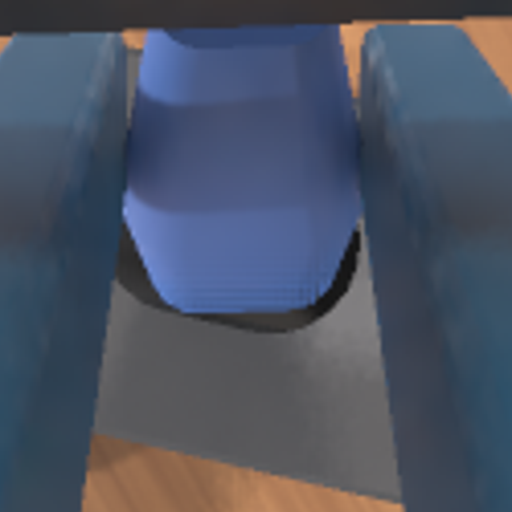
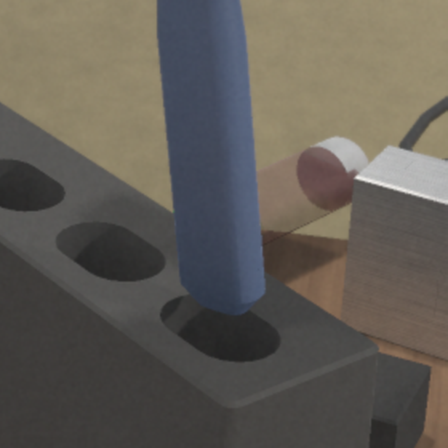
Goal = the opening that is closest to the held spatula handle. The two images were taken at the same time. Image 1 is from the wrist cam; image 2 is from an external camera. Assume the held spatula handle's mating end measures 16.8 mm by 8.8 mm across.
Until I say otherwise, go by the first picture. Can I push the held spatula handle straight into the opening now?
Not yet. Tilt the held spatula handle's rear end 6 degrees to the left and 5 degrees toward the bottom of the picture, pivoting on its leading end. Roll it 16 degrees clockwise, as seen from its rear end. Shift the held spatula handle 3.2 mm toward the top of the picture. Then guide it straight in.

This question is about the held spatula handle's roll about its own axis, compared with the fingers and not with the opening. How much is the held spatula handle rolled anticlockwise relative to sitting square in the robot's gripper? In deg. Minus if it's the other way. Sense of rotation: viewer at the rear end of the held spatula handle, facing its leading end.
+3
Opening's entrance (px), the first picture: (228,234)
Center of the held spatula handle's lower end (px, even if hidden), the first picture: (243,268)
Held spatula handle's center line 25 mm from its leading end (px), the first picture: (243,236)
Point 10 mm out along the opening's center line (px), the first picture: (217,230)
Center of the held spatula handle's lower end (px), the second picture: (223,303)
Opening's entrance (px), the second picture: (219,326)
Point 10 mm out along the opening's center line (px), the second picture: (222,279)
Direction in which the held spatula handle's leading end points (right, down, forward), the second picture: [0.14, 0.90, 0.40]
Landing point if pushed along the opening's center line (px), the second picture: (222,317)
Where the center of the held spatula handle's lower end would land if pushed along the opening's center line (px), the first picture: (246,268)

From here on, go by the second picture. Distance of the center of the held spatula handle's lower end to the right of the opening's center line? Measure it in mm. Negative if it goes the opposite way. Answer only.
+0.5

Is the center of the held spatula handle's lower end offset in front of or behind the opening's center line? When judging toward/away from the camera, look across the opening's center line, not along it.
Behind

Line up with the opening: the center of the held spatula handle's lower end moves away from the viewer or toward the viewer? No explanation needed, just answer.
Toward
